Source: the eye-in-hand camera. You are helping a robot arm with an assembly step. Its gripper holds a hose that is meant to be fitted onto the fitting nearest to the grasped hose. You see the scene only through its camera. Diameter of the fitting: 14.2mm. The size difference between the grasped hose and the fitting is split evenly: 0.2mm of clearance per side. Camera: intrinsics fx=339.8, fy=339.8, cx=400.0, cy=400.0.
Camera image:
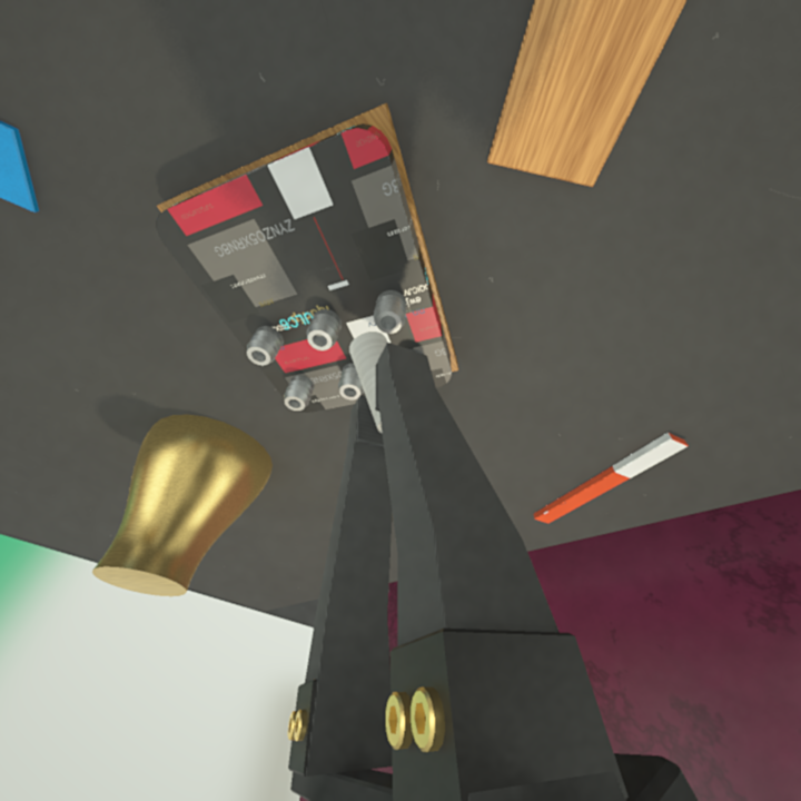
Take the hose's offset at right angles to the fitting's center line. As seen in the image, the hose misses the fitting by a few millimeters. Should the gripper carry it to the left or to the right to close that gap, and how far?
To the right, 6.6 mm
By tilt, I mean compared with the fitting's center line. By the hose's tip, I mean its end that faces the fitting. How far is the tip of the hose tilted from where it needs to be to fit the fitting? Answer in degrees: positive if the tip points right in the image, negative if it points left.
-25°
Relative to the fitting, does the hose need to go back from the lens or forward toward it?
Forward toward the lens, 8.8 mm.
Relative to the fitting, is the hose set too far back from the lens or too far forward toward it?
Too far back from the lens, 8.8 mm.
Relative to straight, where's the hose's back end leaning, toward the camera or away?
It's leaning away from the camera.
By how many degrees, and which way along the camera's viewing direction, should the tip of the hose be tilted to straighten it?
6° away from the camera
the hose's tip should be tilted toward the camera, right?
no
